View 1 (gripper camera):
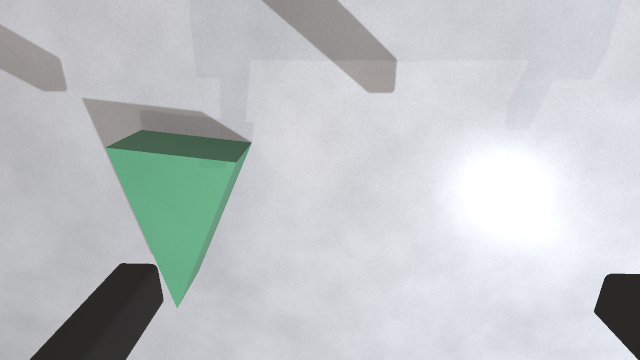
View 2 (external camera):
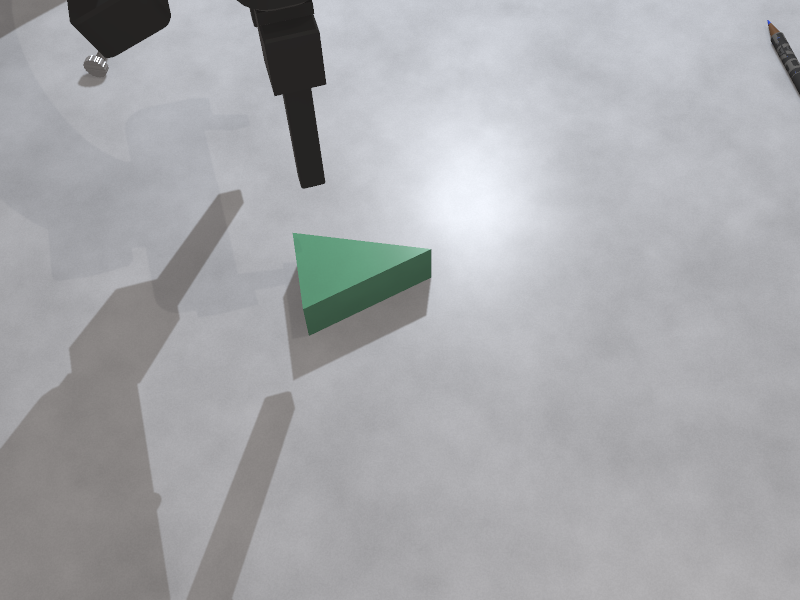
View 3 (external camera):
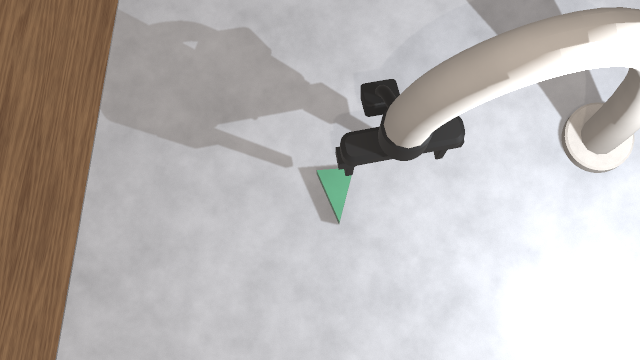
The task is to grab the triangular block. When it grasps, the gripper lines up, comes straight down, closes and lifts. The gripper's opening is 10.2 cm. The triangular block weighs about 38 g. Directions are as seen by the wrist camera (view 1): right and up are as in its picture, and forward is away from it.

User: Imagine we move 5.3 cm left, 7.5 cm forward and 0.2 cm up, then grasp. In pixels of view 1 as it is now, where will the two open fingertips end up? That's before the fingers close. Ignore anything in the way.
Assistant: (113, 231) and (345, 236)

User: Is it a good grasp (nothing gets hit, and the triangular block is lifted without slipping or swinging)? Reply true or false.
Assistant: true
